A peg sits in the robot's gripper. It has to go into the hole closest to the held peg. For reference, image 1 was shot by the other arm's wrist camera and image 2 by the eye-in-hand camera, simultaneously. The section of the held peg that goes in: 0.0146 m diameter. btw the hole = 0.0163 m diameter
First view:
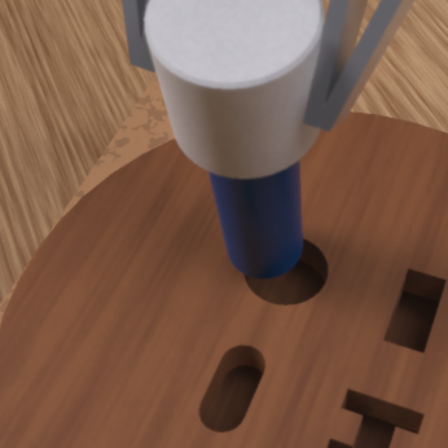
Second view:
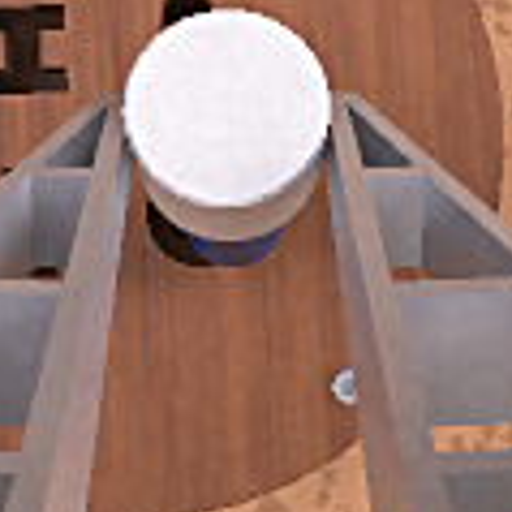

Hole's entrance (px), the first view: (285, 269)
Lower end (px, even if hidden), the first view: (265, 247)
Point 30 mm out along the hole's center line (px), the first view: (286, 164)
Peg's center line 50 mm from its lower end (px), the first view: (243, 84)
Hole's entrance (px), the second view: (200, 213)
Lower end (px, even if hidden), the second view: (234, 220)
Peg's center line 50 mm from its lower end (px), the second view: (228, 138)
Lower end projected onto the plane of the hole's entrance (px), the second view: (233, 221)
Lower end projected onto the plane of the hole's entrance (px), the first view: (265, 255)
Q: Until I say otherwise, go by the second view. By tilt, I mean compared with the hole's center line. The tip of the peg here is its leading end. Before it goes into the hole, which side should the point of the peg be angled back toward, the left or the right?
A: It should be angled back toward the left.
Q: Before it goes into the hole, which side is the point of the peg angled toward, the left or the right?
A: It's angled toward the right.
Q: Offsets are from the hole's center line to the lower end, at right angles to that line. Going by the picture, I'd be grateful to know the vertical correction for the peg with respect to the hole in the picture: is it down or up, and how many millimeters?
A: Up, 1.2 mm
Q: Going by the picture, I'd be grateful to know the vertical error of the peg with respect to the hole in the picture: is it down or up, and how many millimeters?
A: Down, 1.2 mm
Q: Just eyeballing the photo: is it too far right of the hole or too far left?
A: It's too far right.
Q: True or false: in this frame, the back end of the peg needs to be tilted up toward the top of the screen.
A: False
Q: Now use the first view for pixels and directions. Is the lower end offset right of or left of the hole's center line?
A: Left
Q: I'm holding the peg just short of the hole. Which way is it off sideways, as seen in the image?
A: Left.
